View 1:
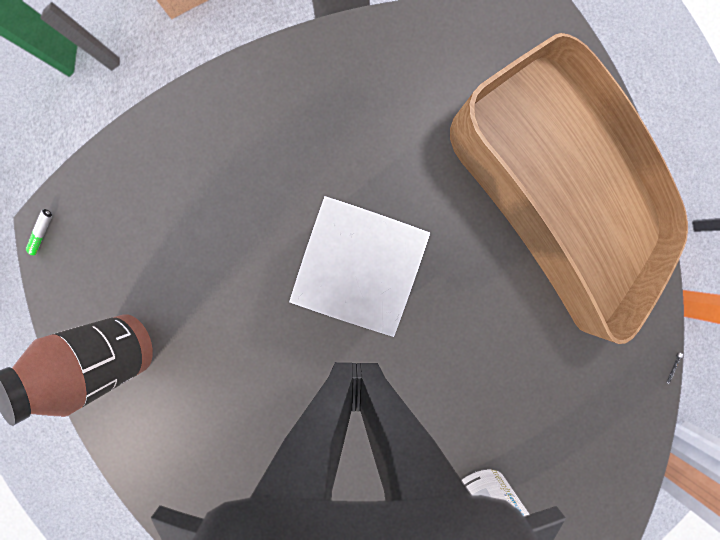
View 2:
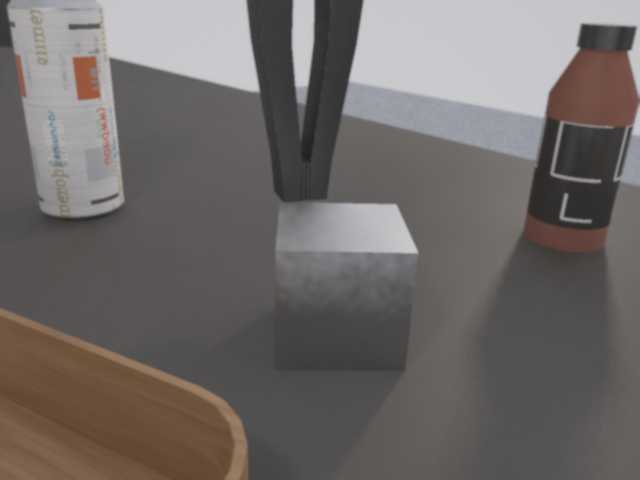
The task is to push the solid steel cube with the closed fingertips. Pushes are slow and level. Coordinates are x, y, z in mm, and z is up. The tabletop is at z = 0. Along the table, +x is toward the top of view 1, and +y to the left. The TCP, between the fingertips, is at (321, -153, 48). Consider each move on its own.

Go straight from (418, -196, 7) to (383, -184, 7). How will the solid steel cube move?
It slides, and turns clockwise by about 25° (seen from above).

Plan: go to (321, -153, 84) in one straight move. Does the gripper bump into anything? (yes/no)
no

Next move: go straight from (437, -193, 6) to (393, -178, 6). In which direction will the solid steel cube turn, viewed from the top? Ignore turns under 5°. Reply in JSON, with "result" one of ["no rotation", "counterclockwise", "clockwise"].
{"result": "clockwise"}

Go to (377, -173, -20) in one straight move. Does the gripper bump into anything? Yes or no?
Yes

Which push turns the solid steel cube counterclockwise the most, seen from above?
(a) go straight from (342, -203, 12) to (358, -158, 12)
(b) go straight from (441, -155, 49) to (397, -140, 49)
(b)

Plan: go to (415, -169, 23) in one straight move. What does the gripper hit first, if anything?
The solid steel cube

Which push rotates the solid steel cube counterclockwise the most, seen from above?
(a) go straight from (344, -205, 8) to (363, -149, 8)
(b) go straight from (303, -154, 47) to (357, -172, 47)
(b)
